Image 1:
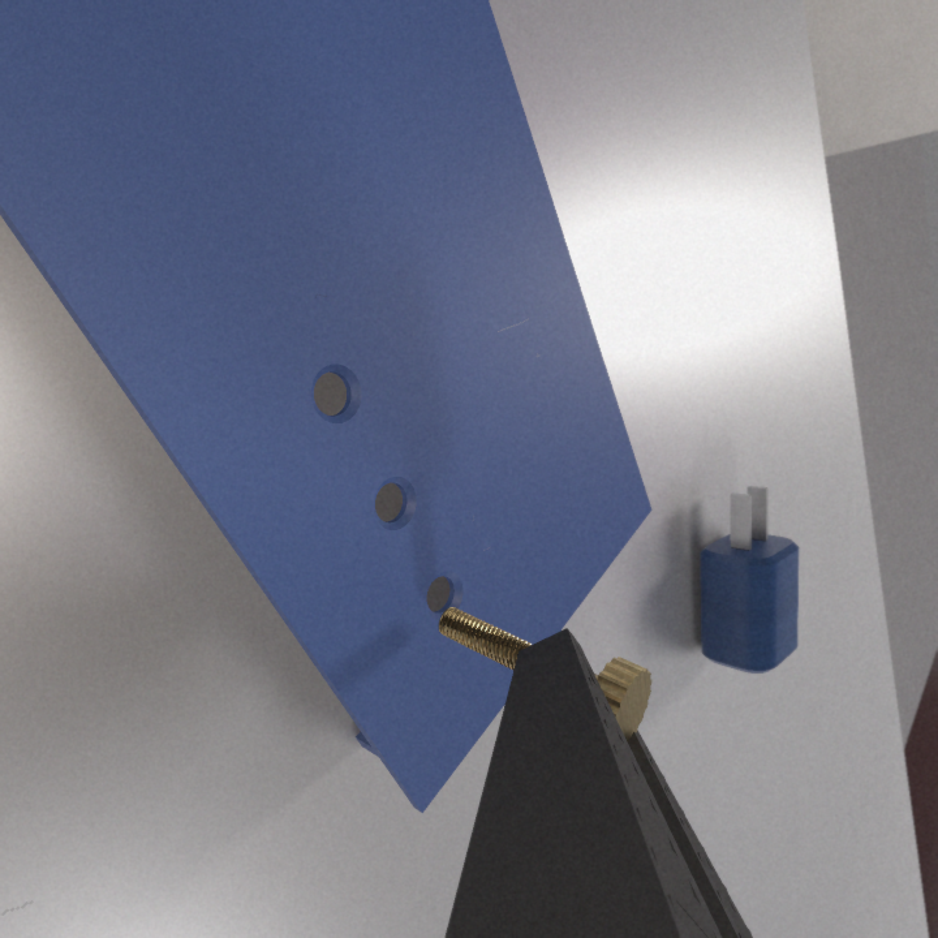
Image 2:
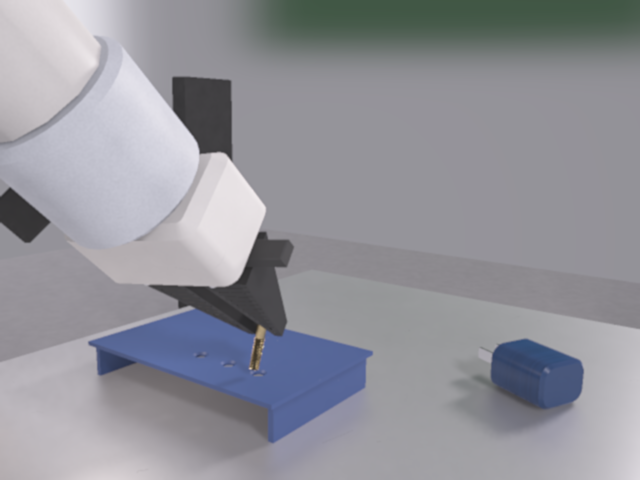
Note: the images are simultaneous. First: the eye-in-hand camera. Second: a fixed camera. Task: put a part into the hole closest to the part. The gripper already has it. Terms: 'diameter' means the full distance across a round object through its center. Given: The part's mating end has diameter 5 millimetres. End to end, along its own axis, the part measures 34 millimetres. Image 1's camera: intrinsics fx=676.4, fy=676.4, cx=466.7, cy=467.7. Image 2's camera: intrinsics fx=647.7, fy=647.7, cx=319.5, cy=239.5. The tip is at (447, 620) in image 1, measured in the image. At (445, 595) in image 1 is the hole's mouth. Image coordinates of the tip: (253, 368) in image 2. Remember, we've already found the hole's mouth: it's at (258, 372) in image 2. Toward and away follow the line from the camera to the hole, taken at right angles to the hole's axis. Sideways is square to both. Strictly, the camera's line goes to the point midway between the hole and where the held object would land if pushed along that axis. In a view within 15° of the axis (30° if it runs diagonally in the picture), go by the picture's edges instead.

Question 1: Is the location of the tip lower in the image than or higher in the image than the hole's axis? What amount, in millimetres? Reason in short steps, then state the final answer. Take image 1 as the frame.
Tip at (447, 620), hole at (445, 595)
Gap along the axis ≈ 3.9 mm
Pushed straight in, it lands at (431, 615)
Its miss has a component of 22.3 px down in the image
Scale that way ≈ 5.92 px/mm
Offset = 22.3 / 5.92 = 3.8 mm
Answer: Lower, 3.8 mm
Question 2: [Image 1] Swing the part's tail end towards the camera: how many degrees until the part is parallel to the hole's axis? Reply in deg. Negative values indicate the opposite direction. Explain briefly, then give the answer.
Tip at (447, 620)
30 mm back along its center line: (608, 699)
If it were straight, that would be at (597, 672)
The difference has a component of 22.3 px away from the camera
At about 3.86 px/mm, that's 22.3 / 3.86 = 5.8 mm
Its tail end leans asin(5.8 / 30) = 11° that way, so its tip points towards the camera
Answer: 11
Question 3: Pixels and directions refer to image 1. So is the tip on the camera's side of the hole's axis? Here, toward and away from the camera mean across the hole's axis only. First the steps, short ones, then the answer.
Image 1: tip at (447, 620), hole at (445, 595)
Image 2: tip at (253, 368), hole at (258, 372)
Let g be the gap along the axis, d the offset away from image 1's camera, and s the offset downward in image 1
s ≈ 3.8 mm
In image 1 it looks 1.5 mm out along the axis: 0.71 g + 0.71 d - 0.02 s = 1.5
In image 2 it looks -2.1 mm across the axis (right is positive): 0.99 d - 0.14 s = -2.1
Solving: g = 3.8 mm, d = -1.6 mm
Answer: Yes
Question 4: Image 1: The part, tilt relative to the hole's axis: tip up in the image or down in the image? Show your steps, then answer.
Tip at (447, 620)
30 mm back along its center line: (608, 699)
If it were straight, that would be at (597, 672)
The difference has a component of 23.4 px down in the image
At about 7.46 px/mm, that's 23.4 / 7.46 = 3.1 mm
Its tail end leans asin(3.1 / 30) = 6° that way, so its tip points up in the image
Answer: Up
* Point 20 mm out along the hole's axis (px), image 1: (533, 623)
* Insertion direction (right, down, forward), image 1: [-0.70, -0.07, 0.71]
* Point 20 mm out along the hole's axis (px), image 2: (258, 334)
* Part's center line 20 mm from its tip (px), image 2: (261, 331)
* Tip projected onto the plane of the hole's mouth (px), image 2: (254, 375)
